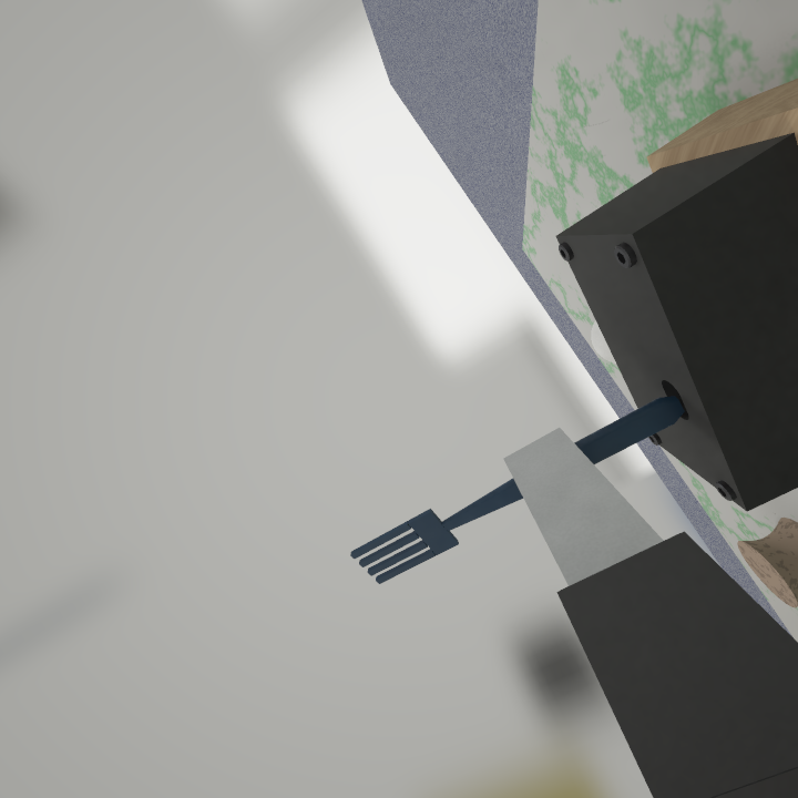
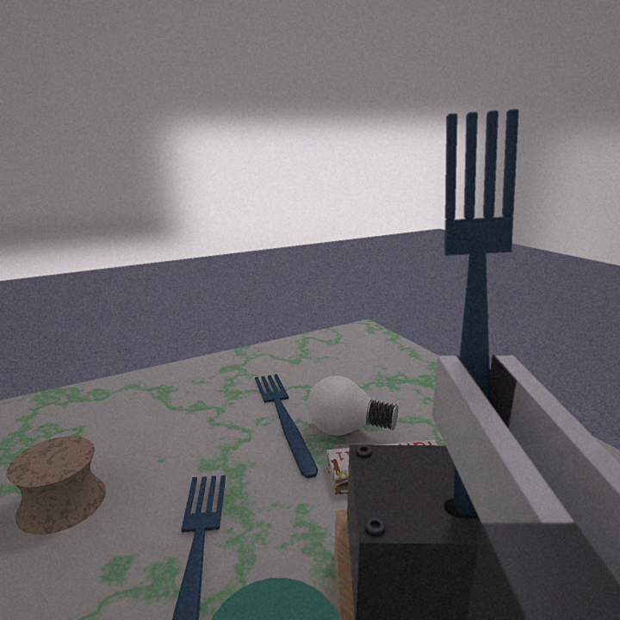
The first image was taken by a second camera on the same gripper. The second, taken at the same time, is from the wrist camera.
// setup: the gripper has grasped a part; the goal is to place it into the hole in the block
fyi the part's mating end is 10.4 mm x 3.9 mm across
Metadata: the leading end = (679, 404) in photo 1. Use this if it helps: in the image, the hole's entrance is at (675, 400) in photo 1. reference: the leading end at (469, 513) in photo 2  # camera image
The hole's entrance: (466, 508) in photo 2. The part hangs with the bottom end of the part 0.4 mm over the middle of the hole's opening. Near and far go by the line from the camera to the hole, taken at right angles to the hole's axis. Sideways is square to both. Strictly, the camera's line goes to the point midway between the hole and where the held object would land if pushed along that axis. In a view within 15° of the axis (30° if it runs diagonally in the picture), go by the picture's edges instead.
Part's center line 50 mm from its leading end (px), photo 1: (535, 479)
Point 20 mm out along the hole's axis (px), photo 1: (616, 431)
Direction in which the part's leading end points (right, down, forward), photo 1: [0.80, -0.52, -0.28]
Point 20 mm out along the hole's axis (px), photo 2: (473, 459)
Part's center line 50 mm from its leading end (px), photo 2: (473, 374)
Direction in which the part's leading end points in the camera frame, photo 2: [0.06, 0.97, 0.25]
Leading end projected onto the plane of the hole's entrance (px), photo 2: (469, 514)
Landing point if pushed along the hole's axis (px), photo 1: (680, 403)
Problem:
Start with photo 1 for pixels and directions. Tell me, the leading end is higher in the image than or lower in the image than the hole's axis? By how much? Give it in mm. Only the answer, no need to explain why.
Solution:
Lower, 1.6 mm
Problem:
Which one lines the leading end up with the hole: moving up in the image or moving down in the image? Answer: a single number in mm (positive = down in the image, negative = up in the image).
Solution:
-1.6
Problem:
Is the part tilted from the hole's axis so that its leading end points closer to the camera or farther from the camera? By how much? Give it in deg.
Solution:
Closer, 6 degrees
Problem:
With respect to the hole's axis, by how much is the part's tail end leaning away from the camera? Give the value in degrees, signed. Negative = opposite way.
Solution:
6
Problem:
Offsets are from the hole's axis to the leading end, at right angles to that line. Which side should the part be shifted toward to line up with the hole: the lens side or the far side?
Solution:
the far side
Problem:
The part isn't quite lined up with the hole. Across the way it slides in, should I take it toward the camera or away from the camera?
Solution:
away
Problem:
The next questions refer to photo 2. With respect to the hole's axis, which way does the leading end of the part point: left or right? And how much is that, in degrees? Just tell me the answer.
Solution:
Right, 5 degrees
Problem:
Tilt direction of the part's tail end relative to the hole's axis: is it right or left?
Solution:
Left
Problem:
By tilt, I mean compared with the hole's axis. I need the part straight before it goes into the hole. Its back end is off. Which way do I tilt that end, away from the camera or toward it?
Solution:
Toward the camera.
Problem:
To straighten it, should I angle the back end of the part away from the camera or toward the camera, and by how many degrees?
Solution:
Toward the camera, 4 degrees
